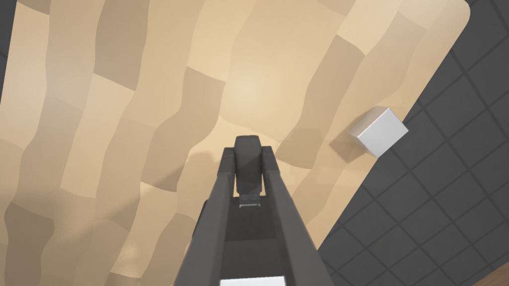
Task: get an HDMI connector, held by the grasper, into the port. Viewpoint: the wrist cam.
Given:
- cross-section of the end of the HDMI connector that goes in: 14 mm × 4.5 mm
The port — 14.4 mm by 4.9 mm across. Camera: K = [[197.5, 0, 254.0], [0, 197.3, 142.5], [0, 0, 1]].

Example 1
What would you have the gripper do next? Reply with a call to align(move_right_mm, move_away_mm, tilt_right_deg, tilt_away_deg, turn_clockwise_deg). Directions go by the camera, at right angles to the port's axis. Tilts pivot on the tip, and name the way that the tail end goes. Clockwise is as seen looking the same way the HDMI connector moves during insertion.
align(0.0, 0.0, 0, 0, 0)

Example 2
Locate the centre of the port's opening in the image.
[249, 204]

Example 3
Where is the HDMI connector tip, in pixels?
[249, 202]

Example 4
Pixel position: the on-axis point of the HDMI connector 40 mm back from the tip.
[247, 147]

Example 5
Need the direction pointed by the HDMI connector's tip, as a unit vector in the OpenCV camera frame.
[0.03, 0.96, 0.26]

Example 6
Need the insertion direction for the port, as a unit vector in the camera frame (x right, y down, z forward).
[0.02, 0.96, 0.26]

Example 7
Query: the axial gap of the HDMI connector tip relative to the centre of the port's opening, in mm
2 mm

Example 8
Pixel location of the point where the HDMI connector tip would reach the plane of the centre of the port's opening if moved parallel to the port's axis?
[249, 204]

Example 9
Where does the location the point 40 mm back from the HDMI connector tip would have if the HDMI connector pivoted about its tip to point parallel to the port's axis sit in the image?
[247, 147]

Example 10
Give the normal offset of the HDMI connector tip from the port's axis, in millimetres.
0 mm
